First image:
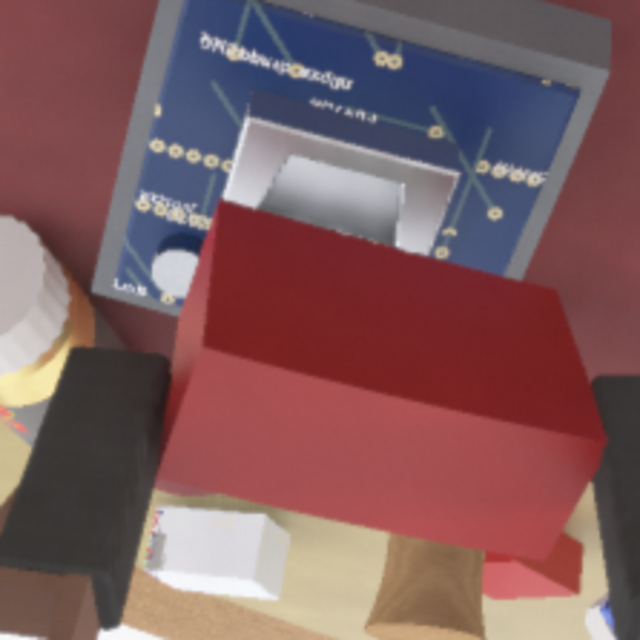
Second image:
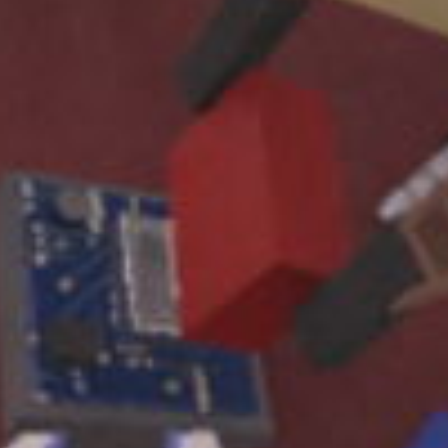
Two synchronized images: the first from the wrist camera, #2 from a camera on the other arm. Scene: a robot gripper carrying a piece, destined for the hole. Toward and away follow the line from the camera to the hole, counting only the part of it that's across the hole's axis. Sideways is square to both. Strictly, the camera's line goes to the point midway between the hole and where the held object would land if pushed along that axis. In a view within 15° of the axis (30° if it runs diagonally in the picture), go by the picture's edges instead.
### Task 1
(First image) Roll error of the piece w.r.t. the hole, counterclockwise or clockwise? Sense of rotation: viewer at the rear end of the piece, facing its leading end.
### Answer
Clockwise
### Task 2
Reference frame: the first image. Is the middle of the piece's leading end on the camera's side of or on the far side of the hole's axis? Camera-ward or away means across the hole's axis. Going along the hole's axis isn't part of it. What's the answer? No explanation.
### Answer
Far side
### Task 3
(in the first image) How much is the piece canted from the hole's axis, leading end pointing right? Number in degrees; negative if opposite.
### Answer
-4
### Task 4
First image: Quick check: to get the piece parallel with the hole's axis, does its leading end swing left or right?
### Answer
Right
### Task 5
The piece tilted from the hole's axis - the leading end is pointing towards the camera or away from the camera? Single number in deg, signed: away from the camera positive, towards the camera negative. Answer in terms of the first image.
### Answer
5
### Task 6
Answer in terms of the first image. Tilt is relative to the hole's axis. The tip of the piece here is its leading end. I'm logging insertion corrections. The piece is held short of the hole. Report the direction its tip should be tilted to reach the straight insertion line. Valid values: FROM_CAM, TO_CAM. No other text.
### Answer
TO_CAM
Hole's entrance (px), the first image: (333,210)
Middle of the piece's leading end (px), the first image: (365,275)
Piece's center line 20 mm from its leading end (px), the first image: (375,374)
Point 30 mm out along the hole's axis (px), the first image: (320,366)
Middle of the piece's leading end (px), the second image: (191,267)
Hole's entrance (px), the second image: (171,273)
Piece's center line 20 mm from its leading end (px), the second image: (252,214)
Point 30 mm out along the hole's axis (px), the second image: (243,188)
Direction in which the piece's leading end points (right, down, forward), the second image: [-0.56, 0.35, 0.75]
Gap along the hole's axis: 10.1 mm
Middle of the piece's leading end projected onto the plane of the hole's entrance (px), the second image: (168,293)
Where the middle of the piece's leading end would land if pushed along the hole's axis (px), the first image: (367,228)
